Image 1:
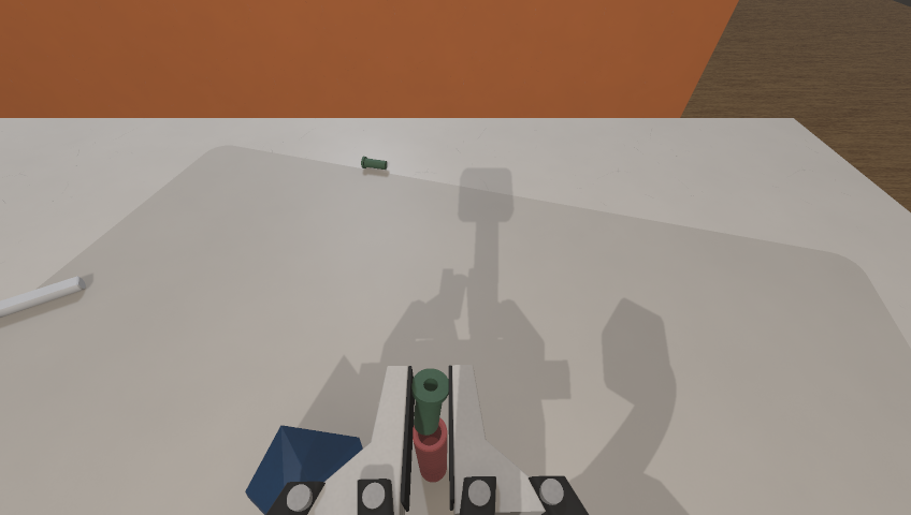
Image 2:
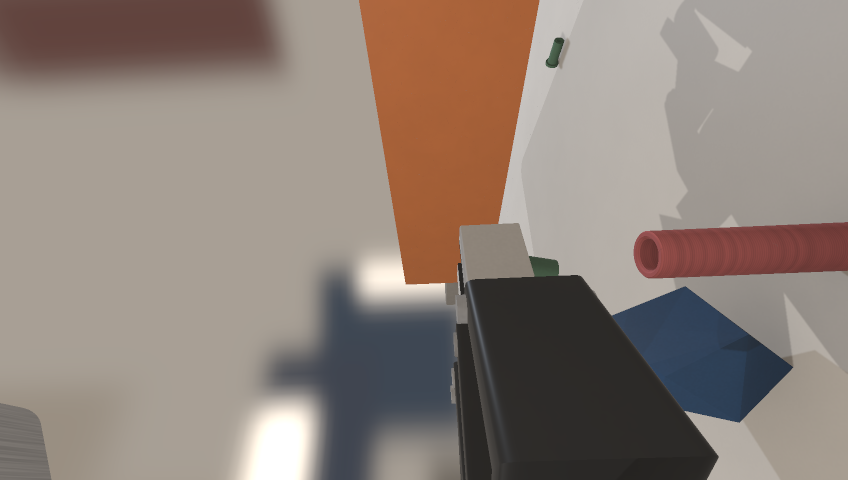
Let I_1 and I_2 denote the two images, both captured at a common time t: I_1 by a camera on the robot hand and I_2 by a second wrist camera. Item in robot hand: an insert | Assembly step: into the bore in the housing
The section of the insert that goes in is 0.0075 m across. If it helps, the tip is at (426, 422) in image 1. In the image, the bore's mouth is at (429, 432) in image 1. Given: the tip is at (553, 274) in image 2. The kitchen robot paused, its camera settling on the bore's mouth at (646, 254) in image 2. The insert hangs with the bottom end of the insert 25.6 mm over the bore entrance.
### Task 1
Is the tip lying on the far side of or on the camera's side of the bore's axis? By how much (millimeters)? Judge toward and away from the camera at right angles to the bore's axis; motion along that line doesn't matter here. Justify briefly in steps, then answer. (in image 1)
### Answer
Image 1: tip at (426, 422), bore at (429, 432)
Image 2: tip at (553, 274), bore at (646, 254)
Let g be the gap along the axis, d the offset away from image 1's camera, and s the offset to the right in image 1
s ≈ -0.7 mm
In image 1 it looks 2.7 mm out along the axis: 0.28 g + 0.96 d + 0.01 s = 2.7
In image 2 it looks 20.6 mm out along the axis: 0.86 g + 0.35 d - 0.38 s = 20.6
Solving: g = 25.5 mm, d = -4.6 mm
So: 4.6 mm to the camera's side
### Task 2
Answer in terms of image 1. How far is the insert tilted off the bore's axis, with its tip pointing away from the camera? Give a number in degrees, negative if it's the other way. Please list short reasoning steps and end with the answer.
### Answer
If it were straight, the insert would be seen about 18° from end-on
It's seen about 27° from end-on
Its back end leans 27 - 18 = 9° away from the camera, so its tip points towards the camera
So: -9
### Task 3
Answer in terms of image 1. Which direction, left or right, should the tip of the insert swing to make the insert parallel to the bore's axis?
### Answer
right
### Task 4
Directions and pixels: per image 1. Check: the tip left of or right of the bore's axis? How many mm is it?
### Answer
0.7 mm left
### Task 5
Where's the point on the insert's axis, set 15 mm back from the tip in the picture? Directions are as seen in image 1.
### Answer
(429, 395)
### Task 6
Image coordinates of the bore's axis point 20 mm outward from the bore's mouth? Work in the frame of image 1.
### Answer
(427, 412)
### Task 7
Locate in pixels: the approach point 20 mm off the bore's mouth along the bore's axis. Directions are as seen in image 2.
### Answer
(570, 258)
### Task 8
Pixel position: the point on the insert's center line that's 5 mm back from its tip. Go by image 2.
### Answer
(534, 271)
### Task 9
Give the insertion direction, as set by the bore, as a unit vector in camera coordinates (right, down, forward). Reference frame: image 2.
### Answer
[1.00, -0.04, -0.02]
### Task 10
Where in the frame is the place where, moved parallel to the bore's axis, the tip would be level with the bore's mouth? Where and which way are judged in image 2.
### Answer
(654, 270)
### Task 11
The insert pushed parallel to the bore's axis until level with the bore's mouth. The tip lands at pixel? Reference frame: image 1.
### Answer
(429, 446)
